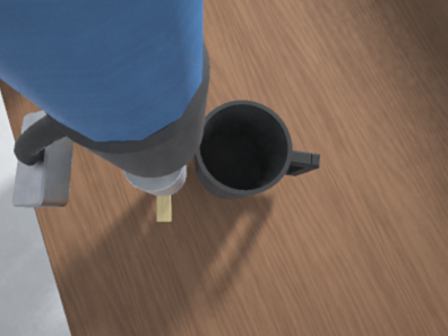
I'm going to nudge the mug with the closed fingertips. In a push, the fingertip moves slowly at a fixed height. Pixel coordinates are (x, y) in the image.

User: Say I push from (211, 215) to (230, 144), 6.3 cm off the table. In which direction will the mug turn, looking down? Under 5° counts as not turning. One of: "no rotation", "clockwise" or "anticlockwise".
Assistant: clockwise
